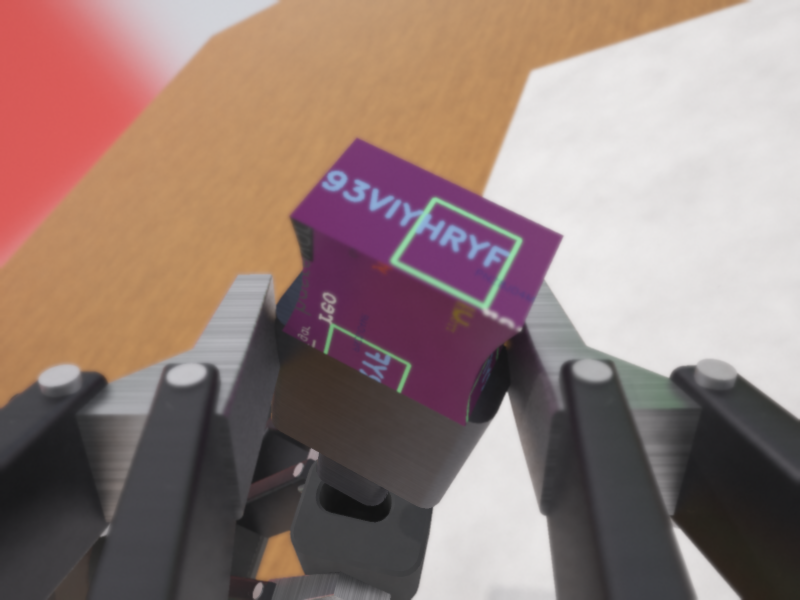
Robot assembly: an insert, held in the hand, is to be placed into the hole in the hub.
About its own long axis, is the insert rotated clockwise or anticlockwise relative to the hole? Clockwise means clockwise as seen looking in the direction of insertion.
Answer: Clockwise
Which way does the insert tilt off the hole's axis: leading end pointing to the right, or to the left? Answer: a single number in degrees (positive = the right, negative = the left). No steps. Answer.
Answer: -9
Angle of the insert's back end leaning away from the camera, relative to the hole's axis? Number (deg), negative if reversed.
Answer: -2
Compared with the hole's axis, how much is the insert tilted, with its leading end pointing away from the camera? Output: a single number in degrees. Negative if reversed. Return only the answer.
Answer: 2
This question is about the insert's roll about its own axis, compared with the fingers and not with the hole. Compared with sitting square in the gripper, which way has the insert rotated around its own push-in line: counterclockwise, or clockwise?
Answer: It has rotated clockwise, by 27 degrees.
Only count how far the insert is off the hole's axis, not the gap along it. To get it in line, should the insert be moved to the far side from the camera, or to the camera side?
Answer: To the far side from the camera, 1.6 mm.
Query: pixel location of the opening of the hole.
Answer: x=355, y=498
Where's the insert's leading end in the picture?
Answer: x=352, y=478
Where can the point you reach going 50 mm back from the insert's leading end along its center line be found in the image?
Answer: x=384, y=375
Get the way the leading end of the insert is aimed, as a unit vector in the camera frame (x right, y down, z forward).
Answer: [-0.17, 0.57, 0.80]
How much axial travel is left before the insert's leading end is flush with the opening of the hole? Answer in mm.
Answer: 17.4 mm
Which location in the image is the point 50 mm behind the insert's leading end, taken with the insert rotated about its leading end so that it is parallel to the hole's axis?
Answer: x=338, y=371
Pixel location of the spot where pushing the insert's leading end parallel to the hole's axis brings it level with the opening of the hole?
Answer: x=355, y=504
